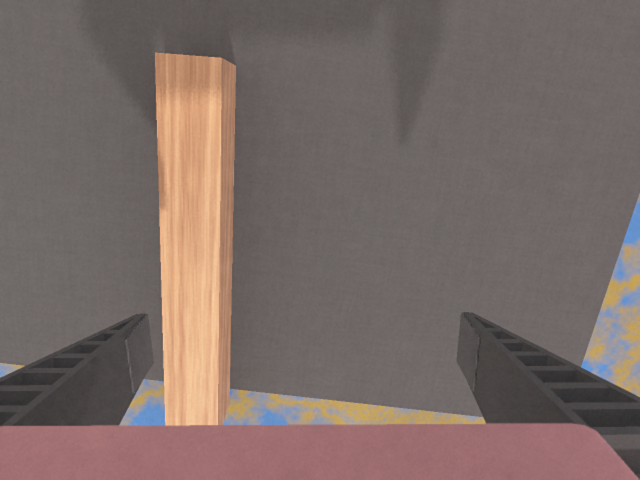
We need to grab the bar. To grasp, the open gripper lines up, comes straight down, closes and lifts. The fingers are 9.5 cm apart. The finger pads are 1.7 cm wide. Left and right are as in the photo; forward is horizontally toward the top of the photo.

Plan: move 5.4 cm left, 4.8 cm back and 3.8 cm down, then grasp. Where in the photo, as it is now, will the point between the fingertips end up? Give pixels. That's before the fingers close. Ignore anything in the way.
(180, 394)

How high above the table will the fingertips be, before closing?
3.9 cm

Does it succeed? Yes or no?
No

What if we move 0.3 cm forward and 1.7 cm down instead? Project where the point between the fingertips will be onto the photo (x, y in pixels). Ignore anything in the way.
(306, 306)

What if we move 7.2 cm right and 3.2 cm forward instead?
(554, 237)

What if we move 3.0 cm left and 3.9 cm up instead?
(165, 423)

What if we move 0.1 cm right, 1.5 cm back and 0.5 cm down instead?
(307, 370)

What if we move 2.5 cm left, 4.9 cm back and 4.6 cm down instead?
(251, 385)

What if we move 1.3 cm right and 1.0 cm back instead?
(345, 367)

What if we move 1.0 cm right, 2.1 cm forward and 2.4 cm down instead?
(335, 250)
